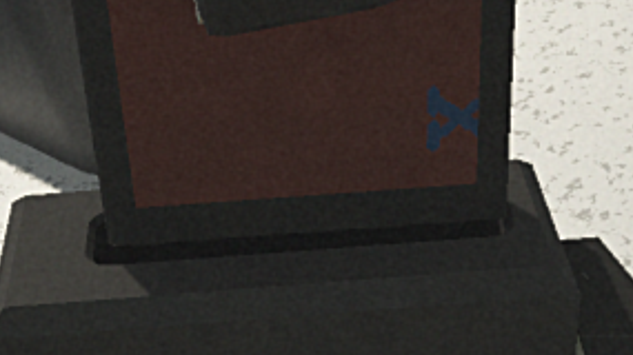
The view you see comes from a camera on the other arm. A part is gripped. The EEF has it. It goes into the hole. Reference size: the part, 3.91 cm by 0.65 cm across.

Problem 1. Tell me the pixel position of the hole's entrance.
[299, 222]

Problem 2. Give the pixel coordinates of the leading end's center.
[307, 219]

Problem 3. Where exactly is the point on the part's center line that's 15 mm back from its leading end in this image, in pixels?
[299, 87]

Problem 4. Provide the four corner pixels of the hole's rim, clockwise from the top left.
[96, 214], [495, 185], [510, 231], [90, 262]

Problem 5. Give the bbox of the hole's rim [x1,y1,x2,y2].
[90, 185, 510, 262]

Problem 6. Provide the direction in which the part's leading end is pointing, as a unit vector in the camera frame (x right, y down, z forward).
[0.04, 0.83, 0.56]

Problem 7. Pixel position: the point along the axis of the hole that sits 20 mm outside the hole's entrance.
[288, 43]

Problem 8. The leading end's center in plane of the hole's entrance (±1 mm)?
yes

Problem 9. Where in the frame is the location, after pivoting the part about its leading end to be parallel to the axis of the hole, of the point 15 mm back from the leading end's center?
[299, 86]

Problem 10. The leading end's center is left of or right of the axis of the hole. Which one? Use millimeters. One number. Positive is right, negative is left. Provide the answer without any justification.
+0.8

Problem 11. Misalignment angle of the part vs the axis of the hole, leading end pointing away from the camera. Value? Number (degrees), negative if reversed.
0
